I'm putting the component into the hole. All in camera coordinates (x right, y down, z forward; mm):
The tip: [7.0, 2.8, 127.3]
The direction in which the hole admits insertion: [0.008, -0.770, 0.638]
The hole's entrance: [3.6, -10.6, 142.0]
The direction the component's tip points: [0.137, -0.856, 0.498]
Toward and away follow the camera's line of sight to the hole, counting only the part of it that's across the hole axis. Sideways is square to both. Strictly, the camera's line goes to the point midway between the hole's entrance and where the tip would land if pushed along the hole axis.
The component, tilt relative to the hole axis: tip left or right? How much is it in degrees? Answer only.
8 degrees right
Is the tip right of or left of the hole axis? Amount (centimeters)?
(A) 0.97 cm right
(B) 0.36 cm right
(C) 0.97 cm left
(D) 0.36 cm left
B
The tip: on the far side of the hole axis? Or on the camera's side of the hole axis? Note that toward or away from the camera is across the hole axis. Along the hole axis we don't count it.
camera's side
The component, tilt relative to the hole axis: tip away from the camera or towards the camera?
towards
